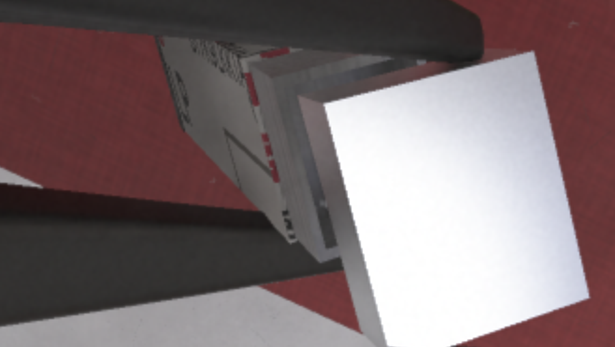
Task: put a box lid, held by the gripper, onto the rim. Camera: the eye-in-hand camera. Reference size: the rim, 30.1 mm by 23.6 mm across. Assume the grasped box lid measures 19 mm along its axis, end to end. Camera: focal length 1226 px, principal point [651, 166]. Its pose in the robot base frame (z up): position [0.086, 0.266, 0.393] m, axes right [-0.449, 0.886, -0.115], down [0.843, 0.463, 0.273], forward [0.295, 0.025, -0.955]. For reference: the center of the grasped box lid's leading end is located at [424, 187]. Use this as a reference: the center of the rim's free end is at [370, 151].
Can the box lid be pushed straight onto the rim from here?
No. Swing the box lid's tail end 4° to the right and 7° toward the bottom of the picture, pivoting on its leading end. Then slide it straight on.
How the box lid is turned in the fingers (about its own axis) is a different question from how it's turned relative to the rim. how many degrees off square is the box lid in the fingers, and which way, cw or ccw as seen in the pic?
15° ccw
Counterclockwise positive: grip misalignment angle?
+15°
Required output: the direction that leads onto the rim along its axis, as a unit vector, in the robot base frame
[0.29, -0.52, -0.80]
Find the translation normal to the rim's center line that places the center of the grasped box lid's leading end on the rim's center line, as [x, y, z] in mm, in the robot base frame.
[-0.1, 0.1, -0.1]
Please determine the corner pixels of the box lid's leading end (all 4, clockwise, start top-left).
[296, 95], [487, 48], [539, 271], [360, 330]
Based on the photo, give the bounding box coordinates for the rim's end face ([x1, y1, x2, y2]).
[271, 39, 459, 263]
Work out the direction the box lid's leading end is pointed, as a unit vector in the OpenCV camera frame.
[-0.43, -0.11, 0.90]
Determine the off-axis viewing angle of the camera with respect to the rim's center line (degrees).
21°
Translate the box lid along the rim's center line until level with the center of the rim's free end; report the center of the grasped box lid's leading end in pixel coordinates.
[369, 151]
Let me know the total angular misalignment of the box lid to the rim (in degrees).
8°
